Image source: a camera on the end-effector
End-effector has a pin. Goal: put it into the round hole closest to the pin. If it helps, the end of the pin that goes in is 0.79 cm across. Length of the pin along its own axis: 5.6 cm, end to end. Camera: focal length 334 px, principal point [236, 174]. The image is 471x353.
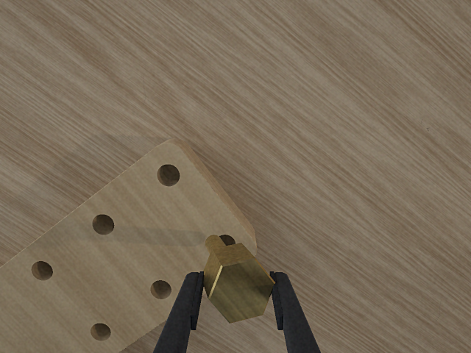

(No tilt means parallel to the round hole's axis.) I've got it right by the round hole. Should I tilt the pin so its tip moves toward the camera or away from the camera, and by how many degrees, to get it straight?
Tip toward the camera, 11°
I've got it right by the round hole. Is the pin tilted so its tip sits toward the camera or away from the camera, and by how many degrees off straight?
Tip away from the camera, 11°
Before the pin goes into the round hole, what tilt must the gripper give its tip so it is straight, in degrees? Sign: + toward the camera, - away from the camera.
+11°
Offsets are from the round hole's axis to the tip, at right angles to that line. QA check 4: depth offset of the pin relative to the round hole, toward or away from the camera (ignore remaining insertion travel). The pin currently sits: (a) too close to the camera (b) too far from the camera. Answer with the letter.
a
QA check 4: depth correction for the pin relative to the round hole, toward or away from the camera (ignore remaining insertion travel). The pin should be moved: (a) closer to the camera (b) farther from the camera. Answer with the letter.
b
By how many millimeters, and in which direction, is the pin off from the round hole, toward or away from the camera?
3 mm toward the camera
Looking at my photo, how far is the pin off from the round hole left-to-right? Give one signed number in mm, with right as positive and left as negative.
-5 mm
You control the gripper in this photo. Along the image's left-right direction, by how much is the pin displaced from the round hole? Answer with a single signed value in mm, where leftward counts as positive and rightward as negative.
+5 mm
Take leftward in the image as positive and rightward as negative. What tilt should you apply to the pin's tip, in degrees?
-12°
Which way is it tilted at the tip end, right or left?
left
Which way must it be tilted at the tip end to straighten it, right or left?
right
